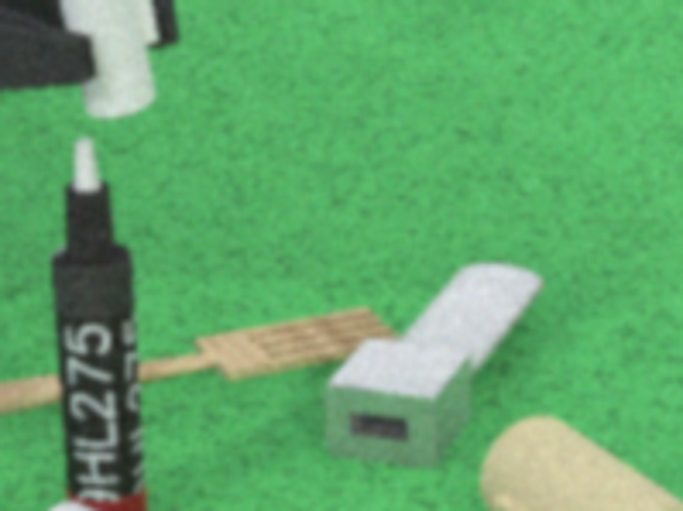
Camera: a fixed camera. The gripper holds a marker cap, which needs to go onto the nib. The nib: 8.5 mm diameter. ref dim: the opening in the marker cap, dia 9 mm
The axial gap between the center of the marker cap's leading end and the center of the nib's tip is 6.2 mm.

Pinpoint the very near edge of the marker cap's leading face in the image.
[122, 117]
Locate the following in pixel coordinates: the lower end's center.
[120, 103]
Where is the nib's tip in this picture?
[84, 141]
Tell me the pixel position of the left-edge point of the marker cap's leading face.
[86, 110]
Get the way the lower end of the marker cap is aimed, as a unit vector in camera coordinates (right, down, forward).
[0.20, 0.78, 0.59]
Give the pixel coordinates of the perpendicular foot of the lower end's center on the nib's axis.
[81, 105]
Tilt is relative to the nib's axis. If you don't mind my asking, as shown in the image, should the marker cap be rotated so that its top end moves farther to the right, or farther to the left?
Its top end should move 9° farther to the right.
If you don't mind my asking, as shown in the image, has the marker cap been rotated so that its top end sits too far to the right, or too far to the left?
Its top end sits 9° too far to the left.
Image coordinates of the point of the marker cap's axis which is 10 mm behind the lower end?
[108, 45]
